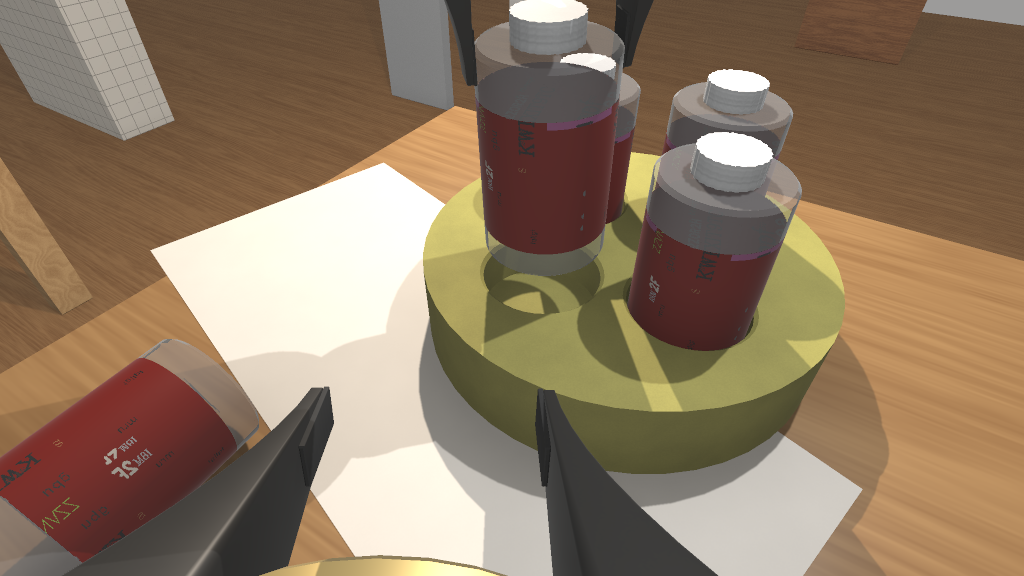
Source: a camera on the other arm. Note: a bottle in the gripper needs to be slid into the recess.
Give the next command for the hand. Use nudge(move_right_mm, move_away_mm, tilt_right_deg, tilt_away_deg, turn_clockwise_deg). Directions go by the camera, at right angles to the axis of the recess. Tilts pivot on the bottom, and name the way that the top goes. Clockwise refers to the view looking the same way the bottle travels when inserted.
nudge(-0.4, 0.2, 2, 2, 0)
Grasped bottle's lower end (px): (544, 239)
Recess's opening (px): (541, 270)
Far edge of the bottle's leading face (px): (545, 208)
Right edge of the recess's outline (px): (600, 273)
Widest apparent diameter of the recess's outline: 117 px
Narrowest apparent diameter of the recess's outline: 74 px
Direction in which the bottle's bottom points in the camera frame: [0.03, 0.73, 0.68]
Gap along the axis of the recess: 22.1 mm
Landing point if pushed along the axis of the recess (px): (542, 271)
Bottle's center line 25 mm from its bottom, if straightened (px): (546, 199)
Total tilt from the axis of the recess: 2°
